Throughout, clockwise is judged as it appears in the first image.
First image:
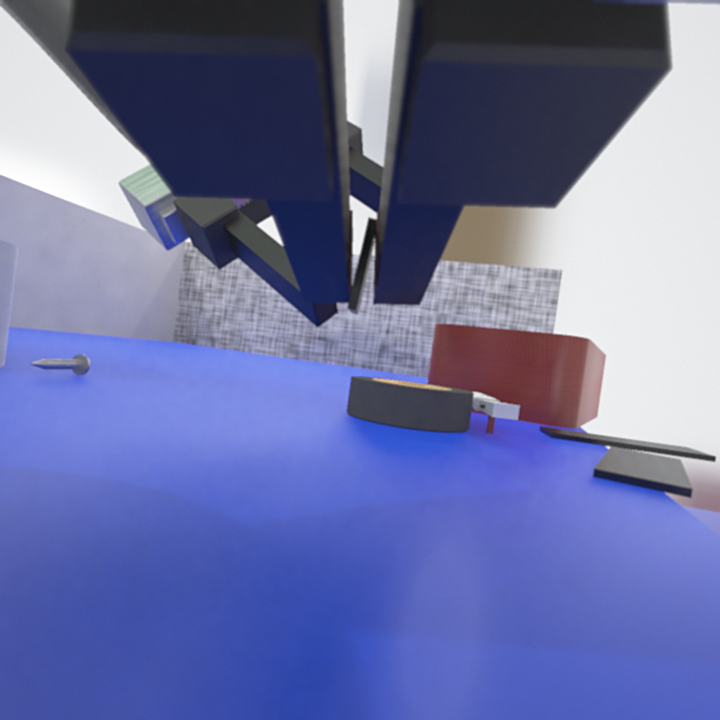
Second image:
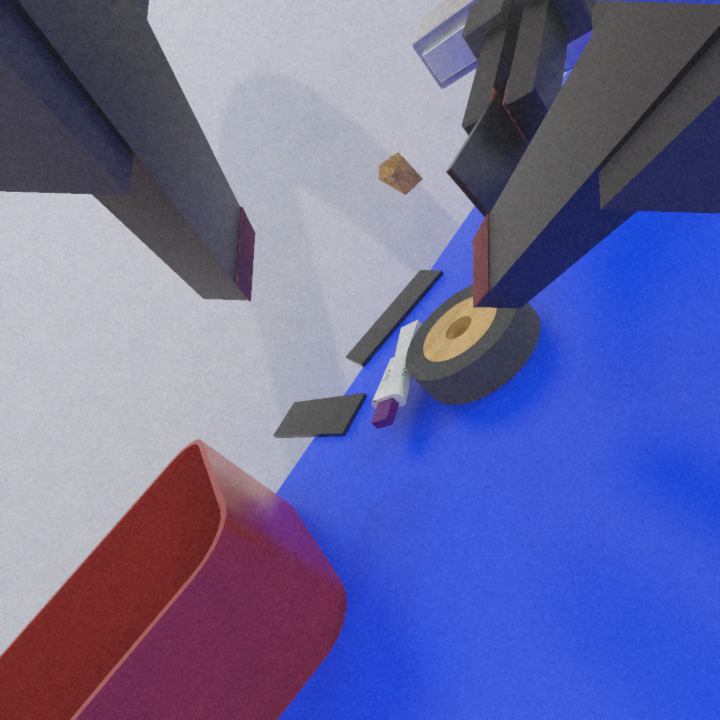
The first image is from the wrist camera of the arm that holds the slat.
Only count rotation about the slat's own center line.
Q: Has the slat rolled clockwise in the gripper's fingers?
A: Yes
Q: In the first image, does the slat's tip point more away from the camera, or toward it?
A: Away
